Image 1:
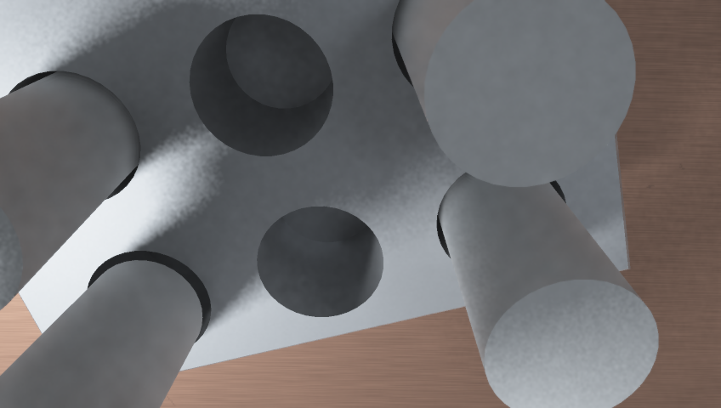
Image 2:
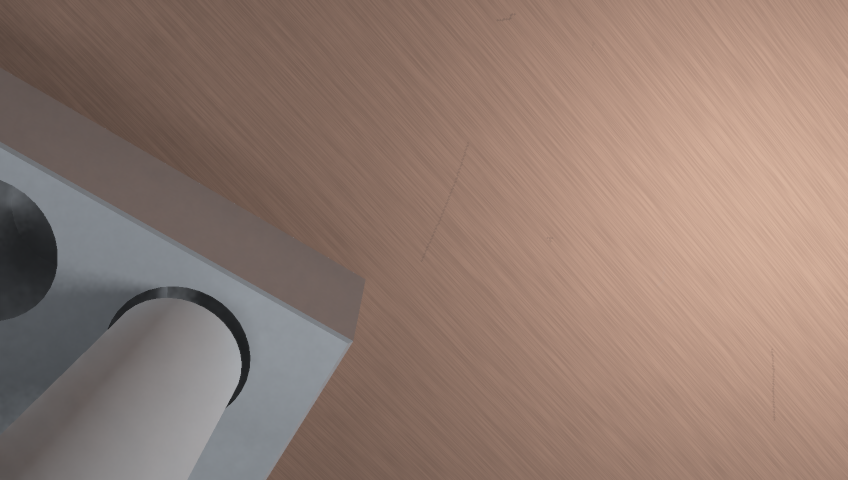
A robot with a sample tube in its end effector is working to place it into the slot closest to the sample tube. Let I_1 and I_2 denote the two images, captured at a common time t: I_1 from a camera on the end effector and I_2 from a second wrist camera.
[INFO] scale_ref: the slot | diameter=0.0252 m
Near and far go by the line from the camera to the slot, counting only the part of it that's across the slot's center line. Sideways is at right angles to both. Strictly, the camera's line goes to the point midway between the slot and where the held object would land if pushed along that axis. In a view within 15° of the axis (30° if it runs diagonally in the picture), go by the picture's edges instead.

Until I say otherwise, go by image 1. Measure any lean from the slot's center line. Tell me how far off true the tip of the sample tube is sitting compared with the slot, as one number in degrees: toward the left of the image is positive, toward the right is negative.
-4.5°
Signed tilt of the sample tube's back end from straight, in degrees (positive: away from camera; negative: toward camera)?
-3.7°
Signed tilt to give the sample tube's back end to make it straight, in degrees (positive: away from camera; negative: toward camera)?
+3.7°
